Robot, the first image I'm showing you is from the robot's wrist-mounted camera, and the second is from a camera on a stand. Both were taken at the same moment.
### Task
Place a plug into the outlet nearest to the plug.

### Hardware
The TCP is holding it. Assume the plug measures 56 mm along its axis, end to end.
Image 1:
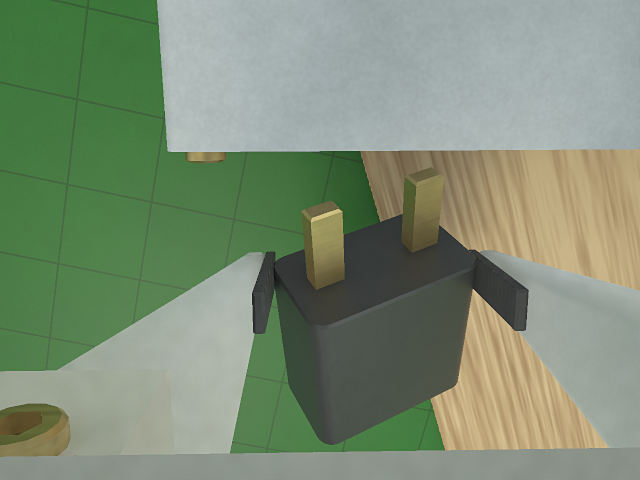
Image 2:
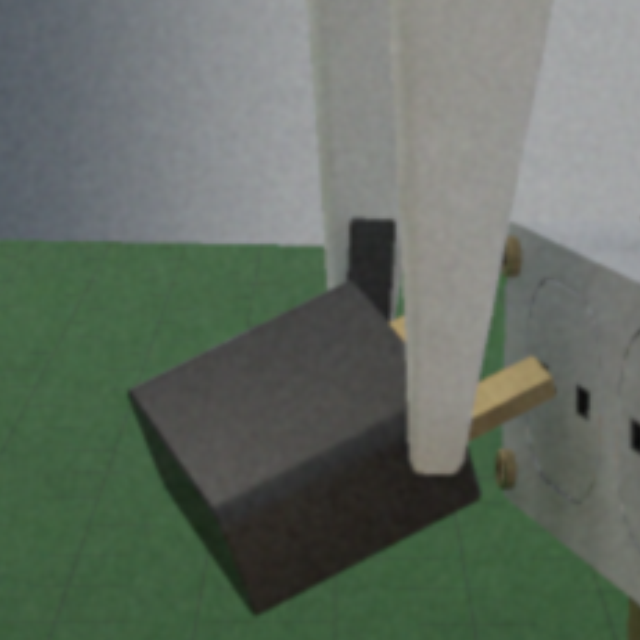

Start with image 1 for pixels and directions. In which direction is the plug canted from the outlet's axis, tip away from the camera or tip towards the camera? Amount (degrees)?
25° towards
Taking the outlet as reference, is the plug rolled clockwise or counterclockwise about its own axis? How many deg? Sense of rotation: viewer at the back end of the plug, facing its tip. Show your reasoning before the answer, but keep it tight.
Across its tip, its midline runs from (305, 214) to (438, 169)
Matched to the outlet, that would run from (298, 195) to (451, 186)
So it's rolled about 25° clockwise
Final answer: 25° clockwise
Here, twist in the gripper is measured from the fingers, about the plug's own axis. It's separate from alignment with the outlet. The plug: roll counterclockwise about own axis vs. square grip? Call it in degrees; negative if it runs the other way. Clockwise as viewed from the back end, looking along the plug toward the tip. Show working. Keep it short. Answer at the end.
Across its tip, its midline runs from (305, 214) to (438, 169)
Square in the fingers, that would run from (298, 195) to (451, 187)
So it's rolled about 26° clockwise
Final answer: -26
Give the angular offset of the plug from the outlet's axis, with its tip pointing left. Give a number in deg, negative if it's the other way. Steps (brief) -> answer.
Tip at (374, 191)
50 mm back along its center line: (372, 364)
If it were straight, that would be at (370, 431)
The difference has a component of 2.8 px right
At about 4.5 px/mm, that's 2.8 / 4.5 = 0.6 mm
Its back end leans asin(0.6 / 50) = 1° that way, so its tip points left
Final answer: 1
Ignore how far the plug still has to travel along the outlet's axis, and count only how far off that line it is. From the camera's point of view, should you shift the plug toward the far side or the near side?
The far side
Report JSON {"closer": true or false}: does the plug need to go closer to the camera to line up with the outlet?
{"closer": false}
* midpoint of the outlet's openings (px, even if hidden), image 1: (362, 140)
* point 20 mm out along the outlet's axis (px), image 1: (360, 239)
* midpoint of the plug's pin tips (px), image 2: (513, 337)
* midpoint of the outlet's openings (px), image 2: (562, 389)
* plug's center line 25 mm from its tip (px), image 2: (371, 410)
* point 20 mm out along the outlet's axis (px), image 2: (438, 392)
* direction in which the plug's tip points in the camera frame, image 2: [0.86, -0.45, 0.24]
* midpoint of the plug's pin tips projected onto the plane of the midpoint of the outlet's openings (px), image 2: (566, 336)
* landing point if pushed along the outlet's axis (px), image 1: (375, 144)
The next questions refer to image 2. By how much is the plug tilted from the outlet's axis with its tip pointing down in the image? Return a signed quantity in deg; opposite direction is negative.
-25
